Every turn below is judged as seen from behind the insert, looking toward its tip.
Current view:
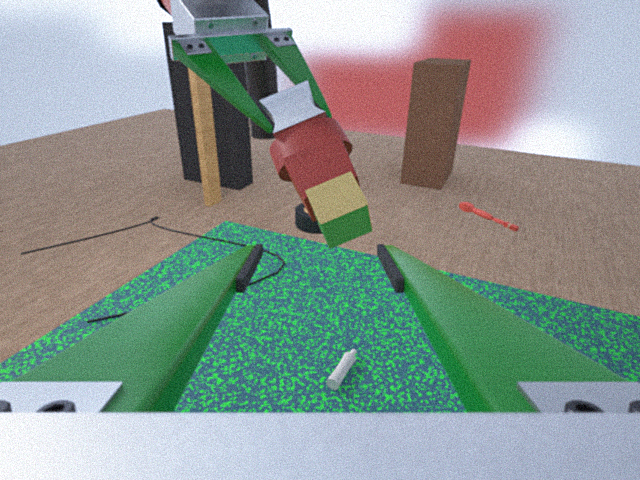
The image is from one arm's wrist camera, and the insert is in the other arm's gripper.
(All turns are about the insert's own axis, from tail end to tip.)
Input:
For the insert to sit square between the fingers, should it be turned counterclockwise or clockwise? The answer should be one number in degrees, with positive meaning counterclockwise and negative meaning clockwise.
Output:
+23
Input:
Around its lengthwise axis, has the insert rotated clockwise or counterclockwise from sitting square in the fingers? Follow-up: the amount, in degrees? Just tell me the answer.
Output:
Clockwise, 23°
